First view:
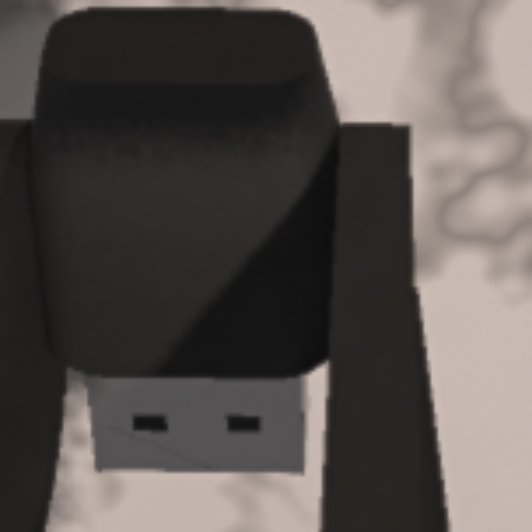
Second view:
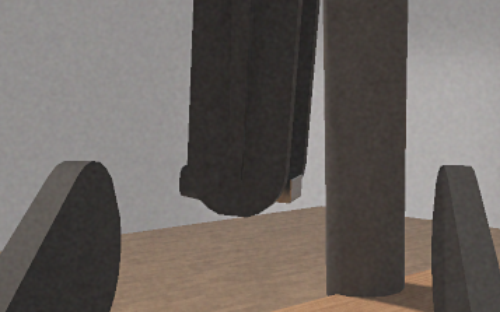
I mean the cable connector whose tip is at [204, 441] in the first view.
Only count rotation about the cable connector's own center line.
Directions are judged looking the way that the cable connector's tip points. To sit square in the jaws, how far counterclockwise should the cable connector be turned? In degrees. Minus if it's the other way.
0.0
